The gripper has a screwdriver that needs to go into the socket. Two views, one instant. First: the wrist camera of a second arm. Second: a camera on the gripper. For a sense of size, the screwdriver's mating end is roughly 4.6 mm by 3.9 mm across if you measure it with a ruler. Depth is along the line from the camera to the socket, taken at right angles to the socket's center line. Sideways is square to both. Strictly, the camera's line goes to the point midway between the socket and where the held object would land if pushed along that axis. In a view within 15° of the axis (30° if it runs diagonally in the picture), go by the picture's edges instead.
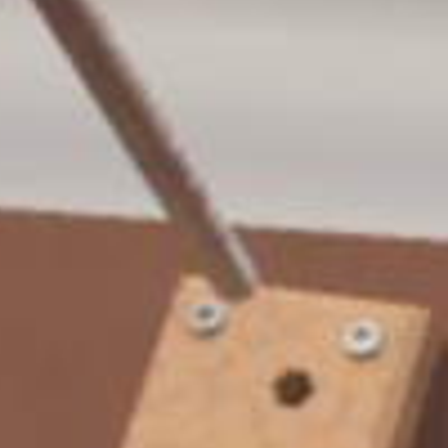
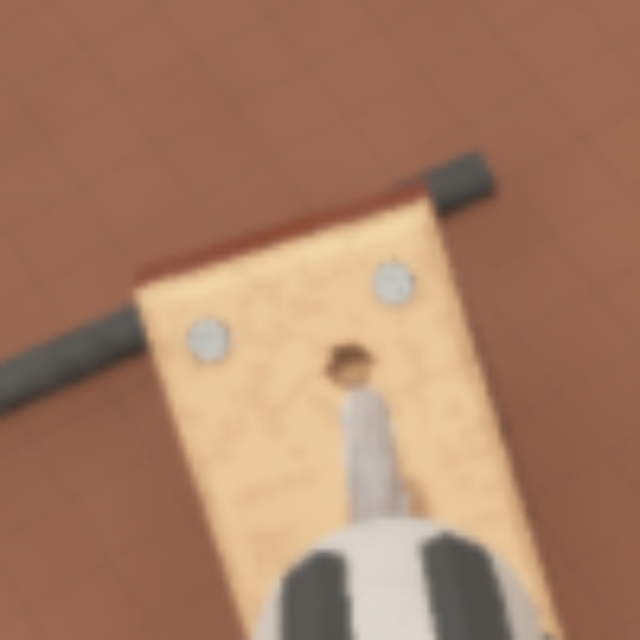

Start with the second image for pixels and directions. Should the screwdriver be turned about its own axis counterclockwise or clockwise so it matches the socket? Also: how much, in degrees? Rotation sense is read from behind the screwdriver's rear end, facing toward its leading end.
Unclear from this view: somewhere between 13° counterclockwise and 41° counterclockwise. A closer look or another angle would help.
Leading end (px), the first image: (238, 287)
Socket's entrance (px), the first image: (292, 388)
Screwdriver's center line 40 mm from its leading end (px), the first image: (97, 55)
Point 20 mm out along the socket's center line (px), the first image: (237, 298)
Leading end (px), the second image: (364, 409)
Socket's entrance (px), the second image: (349, 367)
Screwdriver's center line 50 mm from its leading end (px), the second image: (381, 538)
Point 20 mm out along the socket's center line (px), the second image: (354, 407)
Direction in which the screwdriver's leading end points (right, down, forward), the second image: [-0.05, -0.26, 0.96]
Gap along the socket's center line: 22 mm
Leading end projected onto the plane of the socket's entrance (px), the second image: (358, 363)
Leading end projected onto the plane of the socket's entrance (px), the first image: (300, 389)

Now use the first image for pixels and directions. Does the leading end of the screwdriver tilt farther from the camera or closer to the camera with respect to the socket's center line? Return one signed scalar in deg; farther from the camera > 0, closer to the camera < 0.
0

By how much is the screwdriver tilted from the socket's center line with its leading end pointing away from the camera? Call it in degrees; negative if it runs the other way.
0

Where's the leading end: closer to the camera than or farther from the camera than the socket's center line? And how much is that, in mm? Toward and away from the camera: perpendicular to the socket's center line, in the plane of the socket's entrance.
Closer, 1 mm
